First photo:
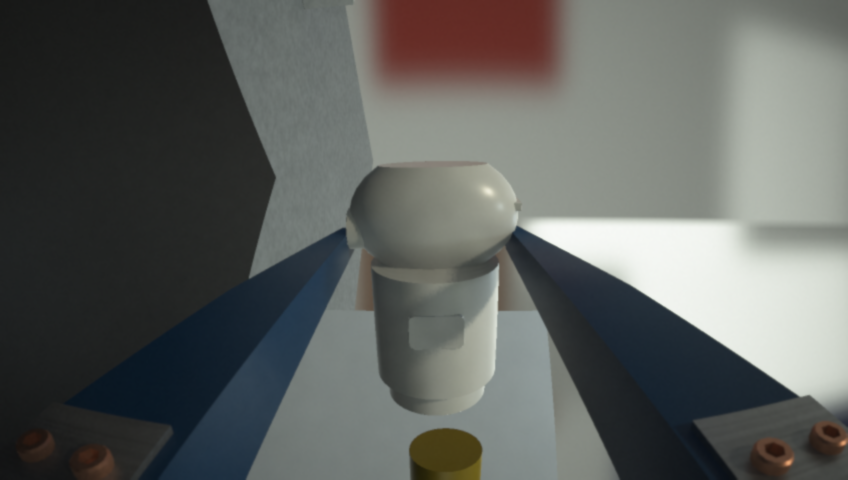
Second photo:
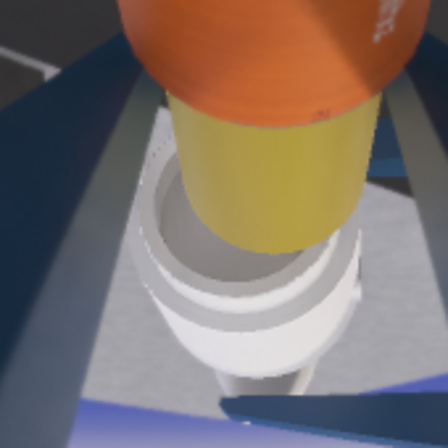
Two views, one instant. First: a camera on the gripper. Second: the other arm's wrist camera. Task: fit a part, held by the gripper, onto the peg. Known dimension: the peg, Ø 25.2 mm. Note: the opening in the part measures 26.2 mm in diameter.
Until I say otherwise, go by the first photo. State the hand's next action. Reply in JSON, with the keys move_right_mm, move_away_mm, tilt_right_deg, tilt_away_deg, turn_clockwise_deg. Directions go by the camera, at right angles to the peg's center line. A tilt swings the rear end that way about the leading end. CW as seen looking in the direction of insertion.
{"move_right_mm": 3.1, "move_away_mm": -5.5, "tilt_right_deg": 0, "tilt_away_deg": 4, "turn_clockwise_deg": 0}
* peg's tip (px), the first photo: (445, 448)
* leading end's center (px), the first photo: (436, 387)
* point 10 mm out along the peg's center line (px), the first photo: (446, 425)
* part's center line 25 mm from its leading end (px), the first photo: (435, 320)
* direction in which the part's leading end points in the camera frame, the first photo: [0.02, 0.96, 0.27]
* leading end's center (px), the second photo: (237, 201)
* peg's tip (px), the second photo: (274, 166)
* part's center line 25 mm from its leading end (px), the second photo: (250, 249)
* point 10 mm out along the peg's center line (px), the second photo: (274, 191)
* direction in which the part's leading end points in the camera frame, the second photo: [-0.06, -0.45, -0.89]
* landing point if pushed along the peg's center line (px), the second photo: (233, 146)
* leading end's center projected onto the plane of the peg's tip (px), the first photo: (436, 439)

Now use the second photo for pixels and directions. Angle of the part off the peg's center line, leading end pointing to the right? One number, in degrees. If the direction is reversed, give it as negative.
-4

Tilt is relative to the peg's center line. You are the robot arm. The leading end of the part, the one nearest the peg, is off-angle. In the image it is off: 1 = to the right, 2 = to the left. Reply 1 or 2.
2
